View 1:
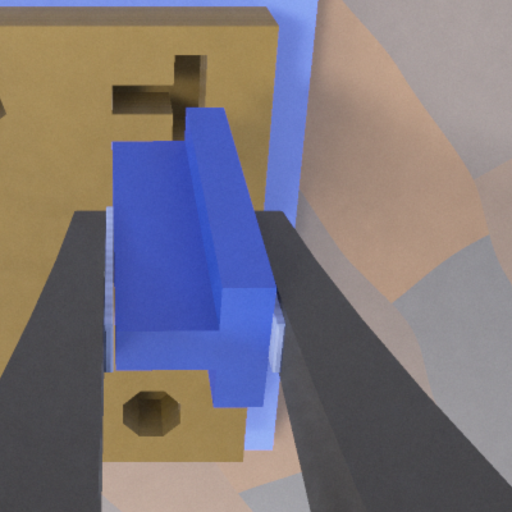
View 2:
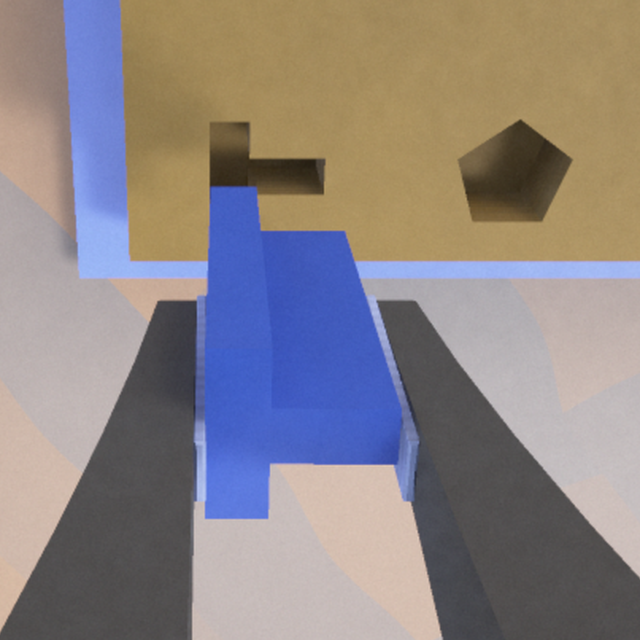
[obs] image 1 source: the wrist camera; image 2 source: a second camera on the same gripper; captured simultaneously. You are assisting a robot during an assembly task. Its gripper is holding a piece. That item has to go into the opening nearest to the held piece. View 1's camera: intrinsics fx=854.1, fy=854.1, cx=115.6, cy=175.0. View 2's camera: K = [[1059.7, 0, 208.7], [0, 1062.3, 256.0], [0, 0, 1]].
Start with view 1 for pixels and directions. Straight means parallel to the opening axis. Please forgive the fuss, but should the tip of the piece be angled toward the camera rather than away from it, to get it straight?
No
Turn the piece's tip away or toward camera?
away
